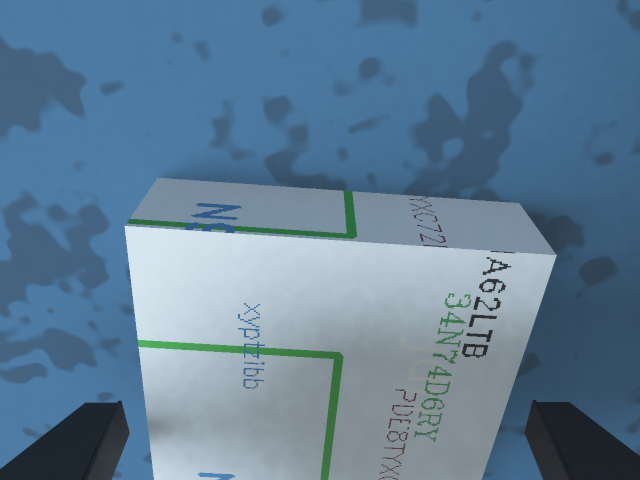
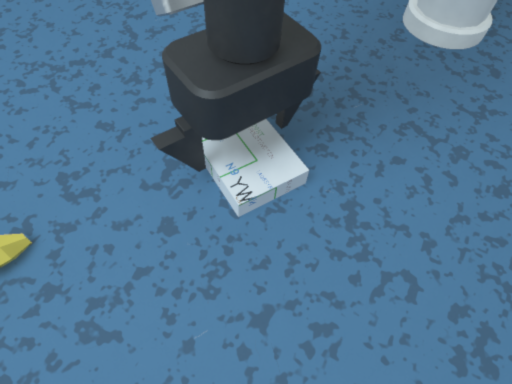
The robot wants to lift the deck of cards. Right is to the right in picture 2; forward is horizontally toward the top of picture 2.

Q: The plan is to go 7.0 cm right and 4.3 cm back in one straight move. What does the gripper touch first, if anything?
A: The deck of cards
